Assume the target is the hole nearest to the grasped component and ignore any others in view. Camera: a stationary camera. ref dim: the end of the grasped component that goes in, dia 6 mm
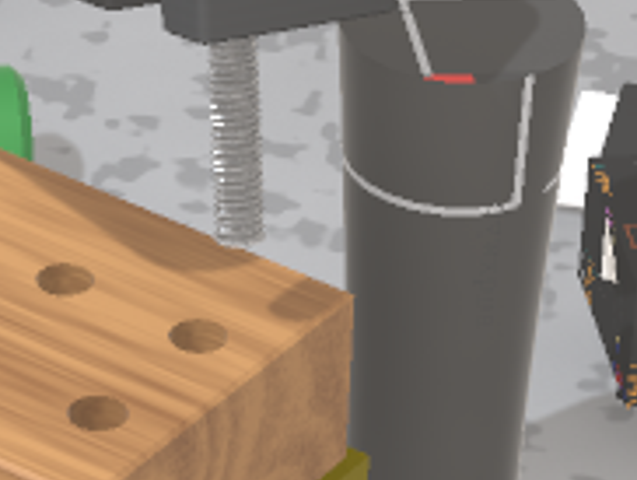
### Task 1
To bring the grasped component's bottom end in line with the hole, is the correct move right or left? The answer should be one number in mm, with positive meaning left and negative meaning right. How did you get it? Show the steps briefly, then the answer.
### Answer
Lower end at [240, 240], hole at [198, 336]
Gap along the axis ≈ 12.0 mm
Pushed straight in, it lands at [236, 326]
Its miss has a component of 38.1 px right
Scale that way ≈ 8.56 px/mm
Offset = 38.1 / 8.56 = 4.5 mm
Answer: 4.5

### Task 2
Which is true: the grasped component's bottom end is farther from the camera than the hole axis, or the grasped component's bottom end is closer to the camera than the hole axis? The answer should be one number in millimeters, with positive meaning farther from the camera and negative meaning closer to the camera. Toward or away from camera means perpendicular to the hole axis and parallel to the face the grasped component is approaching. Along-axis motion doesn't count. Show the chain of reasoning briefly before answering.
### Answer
Lower end at [240, 240], hole at [198, 336]
Gap along the axis ≈ 12.0 mm
Pushed straight in, it lands at [236, 326]
Its miss has a component of 11.3 px farther from the camera
Scale that way ≈ 4.83 px/mm
Offset = 11.3 / 4.83 = 2.3 mm
Answer: 2.3

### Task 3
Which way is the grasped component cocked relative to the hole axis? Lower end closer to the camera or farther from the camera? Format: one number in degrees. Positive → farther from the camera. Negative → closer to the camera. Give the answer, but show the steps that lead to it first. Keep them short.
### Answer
If it were straight, the grasped component would be seen about 57° from end-on
It's seen about 74° from end-on
Its top leans 74 - 57 = 17° farther from the camera, so its lower end points closer to the camera
Answer: -17

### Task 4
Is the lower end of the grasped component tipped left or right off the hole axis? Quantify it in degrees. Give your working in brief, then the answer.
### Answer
Lower end at [240, 240]
20 mm back along its center line: [233, 73]
If it were straight, that would be at [245, 93]
The difference has a component of 12.6 px left
At about 8.79 px/mm, that's 12.6 / 8.79 = 1.4 mm
Its top leans asin(1.4 / 20) = 4° that way, so its lower end points right
Answer: right, 4°
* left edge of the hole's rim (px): [168, 335]
